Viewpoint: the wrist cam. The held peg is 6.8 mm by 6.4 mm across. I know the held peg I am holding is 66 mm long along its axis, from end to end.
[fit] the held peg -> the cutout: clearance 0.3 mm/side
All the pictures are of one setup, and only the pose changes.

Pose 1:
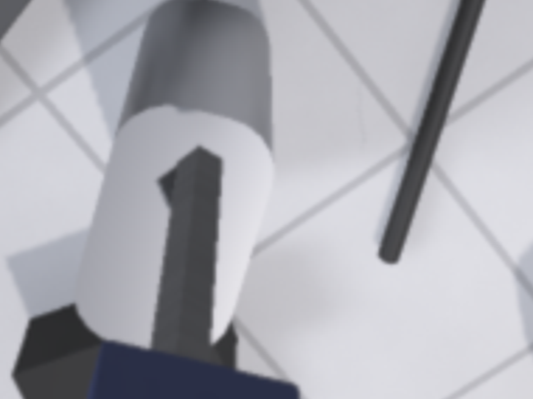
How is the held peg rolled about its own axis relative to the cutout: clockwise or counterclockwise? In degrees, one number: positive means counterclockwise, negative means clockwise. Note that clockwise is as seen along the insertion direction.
+1
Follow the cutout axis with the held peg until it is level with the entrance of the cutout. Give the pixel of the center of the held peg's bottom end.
(203,140)

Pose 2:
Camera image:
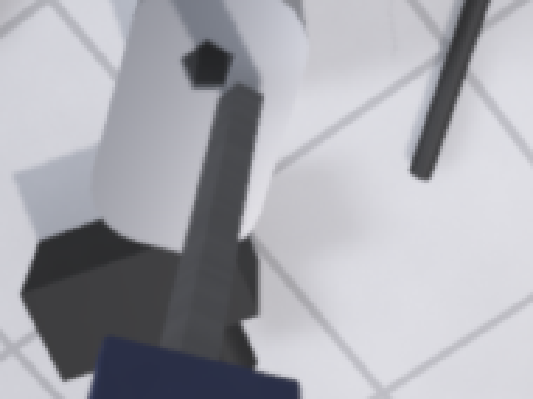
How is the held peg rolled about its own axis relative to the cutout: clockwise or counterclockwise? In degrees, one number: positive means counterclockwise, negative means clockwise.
+7
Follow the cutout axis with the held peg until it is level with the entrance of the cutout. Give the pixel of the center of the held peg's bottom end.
(242,98)

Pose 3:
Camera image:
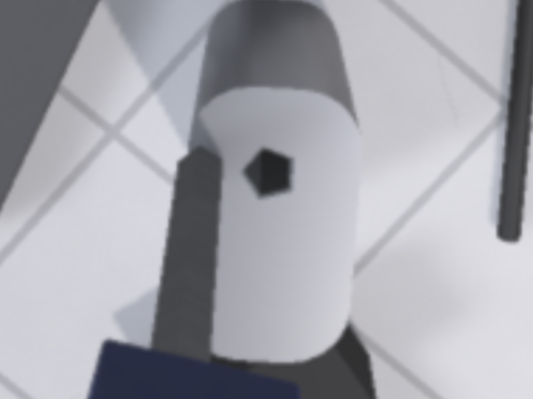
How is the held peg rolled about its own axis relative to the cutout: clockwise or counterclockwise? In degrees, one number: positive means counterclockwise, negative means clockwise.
-12
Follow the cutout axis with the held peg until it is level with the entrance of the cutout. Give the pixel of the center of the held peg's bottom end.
(201,165)

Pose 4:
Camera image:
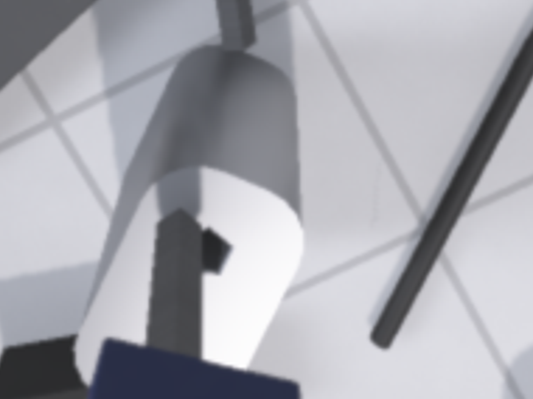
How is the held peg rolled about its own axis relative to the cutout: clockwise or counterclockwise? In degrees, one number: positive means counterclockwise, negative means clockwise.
+2
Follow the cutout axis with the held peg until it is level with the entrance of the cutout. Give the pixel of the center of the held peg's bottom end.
(180,223)

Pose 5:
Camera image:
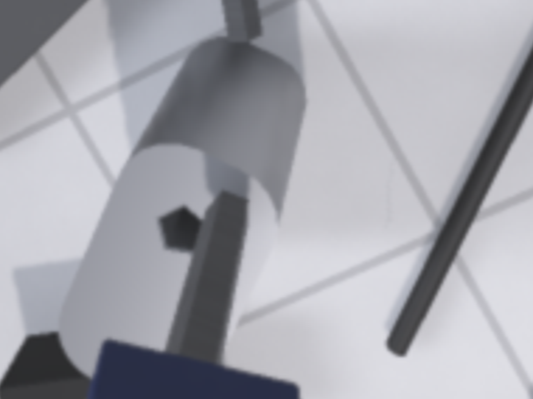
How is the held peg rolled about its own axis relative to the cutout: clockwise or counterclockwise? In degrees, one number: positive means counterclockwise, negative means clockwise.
+21
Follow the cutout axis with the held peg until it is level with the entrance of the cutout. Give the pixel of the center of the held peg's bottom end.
(231,204)

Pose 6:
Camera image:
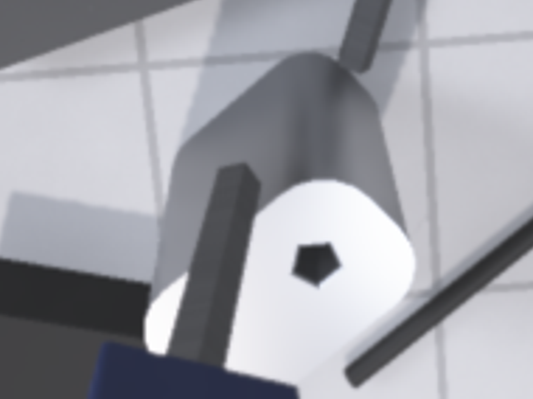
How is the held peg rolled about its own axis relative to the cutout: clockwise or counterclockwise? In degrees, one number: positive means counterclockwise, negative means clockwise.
+11
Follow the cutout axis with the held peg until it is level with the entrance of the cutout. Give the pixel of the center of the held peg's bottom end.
(238,173)

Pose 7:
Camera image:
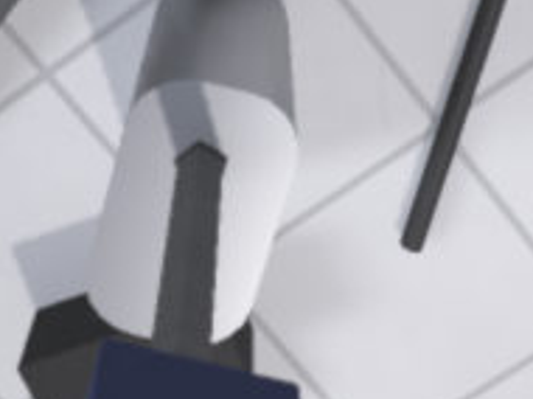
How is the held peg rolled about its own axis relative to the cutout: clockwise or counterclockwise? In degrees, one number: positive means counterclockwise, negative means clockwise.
0
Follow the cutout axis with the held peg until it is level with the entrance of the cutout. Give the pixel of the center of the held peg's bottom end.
(201,166)

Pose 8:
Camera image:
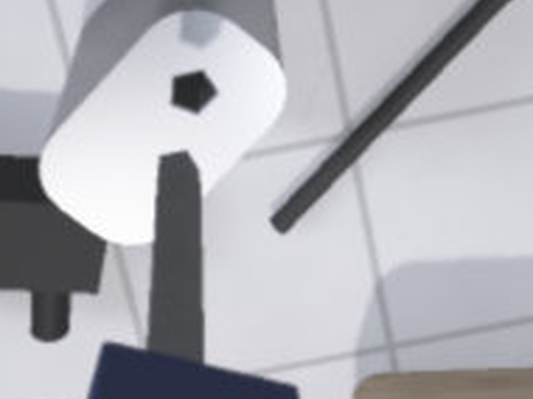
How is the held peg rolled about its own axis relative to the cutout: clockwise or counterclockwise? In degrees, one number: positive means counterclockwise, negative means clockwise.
-2
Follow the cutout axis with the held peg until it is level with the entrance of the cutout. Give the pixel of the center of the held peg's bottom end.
(180,116)
